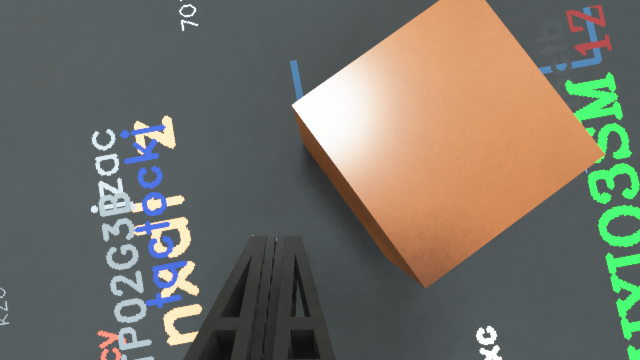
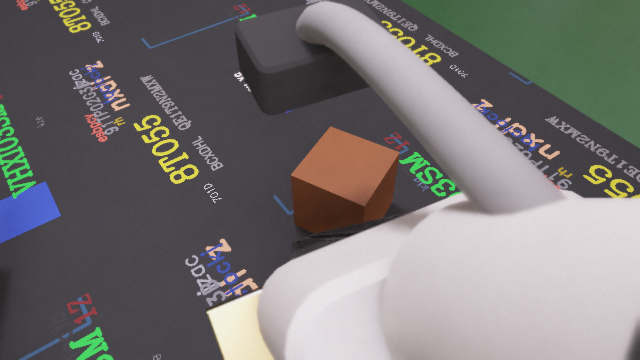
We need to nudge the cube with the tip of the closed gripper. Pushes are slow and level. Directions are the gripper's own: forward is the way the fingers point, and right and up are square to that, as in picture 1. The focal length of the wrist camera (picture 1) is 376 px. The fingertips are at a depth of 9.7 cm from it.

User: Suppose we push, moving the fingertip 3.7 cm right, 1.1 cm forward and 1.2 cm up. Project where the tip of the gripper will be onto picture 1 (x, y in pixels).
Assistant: (419, 185)

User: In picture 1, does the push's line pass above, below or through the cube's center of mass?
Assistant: Below it

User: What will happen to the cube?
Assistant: It slides, and turns counterclockwise by about 25° (seen from above).

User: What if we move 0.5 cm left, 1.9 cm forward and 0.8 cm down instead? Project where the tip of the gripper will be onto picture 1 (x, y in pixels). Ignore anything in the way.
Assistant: (268, 220)

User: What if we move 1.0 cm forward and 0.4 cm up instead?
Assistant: (279, 207)

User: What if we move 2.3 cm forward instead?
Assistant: (283, 190)

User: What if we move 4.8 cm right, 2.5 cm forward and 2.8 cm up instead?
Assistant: (457, 103)
